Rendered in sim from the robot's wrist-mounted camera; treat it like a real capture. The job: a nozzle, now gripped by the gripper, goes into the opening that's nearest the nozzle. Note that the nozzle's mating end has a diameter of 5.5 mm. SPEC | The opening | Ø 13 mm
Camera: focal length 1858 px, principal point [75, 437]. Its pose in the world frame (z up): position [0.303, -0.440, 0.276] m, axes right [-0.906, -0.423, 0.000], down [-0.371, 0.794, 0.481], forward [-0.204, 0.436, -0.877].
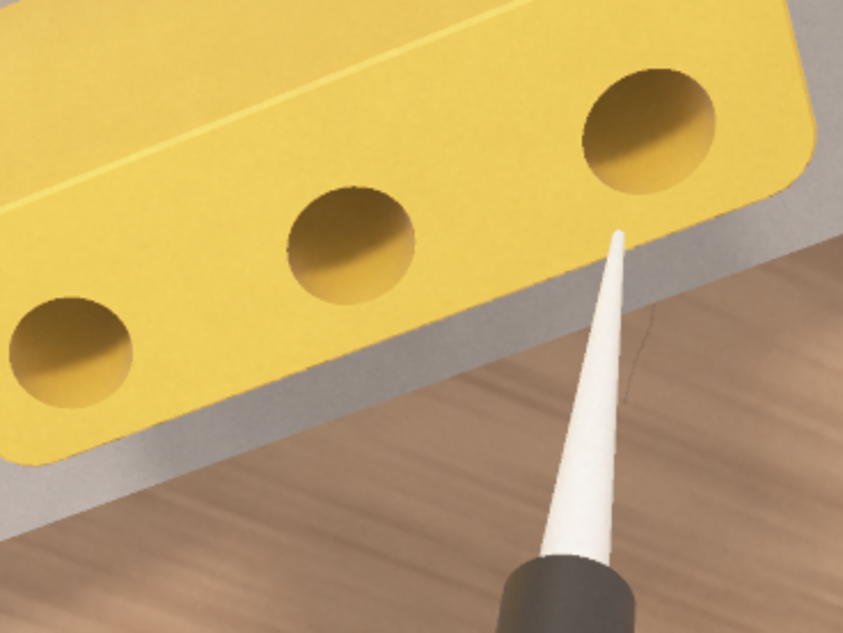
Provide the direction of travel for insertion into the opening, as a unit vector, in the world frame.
[0.00, 0.00, -1.00]
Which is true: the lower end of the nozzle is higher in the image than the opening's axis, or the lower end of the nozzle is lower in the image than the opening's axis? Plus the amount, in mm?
Lower, 6.8 mm
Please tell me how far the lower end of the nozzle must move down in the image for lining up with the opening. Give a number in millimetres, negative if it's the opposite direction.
-6.8
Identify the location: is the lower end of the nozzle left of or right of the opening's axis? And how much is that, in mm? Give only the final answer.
Left, 4.5 mm
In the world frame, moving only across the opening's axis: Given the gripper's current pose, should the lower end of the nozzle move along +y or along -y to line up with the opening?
-y
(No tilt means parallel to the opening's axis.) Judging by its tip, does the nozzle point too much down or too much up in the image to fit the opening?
up
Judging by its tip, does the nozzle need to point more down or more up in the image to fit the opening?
down
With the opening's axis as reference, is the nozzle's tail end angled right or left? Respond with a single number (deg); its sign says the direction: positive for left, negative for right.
17
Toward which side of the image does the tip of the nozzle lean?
Right
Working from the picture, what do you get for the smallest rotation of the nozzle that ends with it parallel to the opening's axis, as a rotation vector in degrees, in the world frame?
[16, -11, 0]
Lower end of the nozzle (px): [618, 235]
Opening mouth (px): [648, 132]
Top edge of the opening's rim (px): [658, 68]
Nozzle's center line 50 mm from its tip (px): [571, 582]
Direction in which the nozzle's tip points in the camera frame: [0.29, -0.60, 0.75]
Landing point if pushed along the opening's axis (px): [593, 197]
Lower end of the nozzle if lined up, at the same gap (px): [677, 168]
